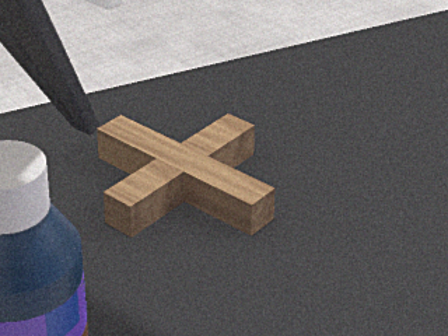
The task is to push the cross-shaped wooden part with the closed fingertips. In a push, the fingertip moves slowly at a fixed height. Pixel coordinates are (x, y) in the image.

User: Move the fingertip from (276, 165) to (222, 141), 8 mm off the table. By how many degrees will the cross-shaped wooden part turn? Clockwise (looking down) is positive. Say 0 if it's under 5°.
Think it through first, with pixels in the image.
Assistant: In the image, it goes mostly left.
The center of mass is at (182, 172).
The push's line passes above the center of mass.
Pushing left, above the center of mass, turns it counterclockwise.
Answer: -19
